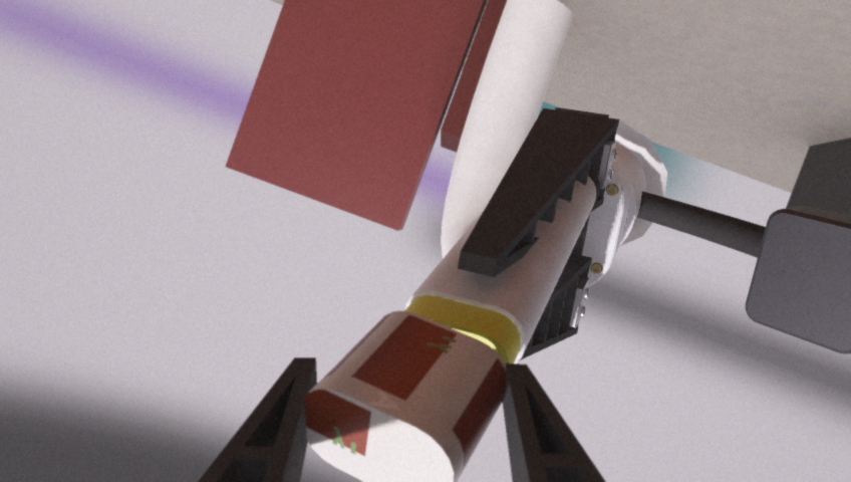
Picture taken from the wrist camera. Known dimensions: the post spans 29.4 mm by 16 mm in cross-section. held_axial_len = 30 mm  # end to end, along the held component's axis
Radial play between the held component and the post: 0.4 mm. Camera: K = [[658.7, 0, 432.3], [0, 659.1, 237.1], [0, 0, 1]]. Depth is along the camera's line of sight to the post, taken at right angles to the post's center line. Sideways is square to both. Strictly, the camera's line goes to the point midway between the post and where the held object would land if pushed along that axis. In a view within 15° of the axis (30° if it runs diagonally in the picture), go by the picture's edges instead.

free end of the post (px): x=447, y=352
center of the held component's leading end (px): x=440, y=360
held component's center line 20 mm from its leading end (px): x=398, y=414
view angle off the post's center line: 41°
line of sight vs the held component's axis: 43°
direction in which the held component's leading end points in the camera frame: [0.42, -0.39, 0.81]
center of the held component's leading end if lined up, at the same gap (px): x=438, y=366
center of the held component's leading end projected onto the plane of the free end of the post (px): x=449, y=346
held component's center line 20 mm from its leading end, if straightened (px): x=402, y=416

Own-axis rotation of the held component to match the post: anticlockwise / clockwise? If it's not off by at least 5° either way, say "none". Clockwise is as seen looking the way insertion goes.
anticlockwise

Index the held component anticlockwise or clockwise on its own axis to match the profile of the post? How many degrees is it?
6° anticlockwise

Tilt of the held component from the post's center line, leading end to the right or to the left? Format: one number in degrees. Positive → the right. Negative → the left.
3

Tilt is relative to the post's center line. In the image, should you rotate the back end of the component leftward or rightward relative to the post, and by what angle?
Rightward, 3°

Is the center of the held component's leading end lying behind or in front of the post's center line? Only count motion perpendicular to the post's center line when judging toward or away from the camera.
in front

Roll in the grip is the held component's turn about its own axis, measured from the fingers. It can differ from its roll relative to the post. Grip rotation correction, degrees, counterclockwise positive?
+7°

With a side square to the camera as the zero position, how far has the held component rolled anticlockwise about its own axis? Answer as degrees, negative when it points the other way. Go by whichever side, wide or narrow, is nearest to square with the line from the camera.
20
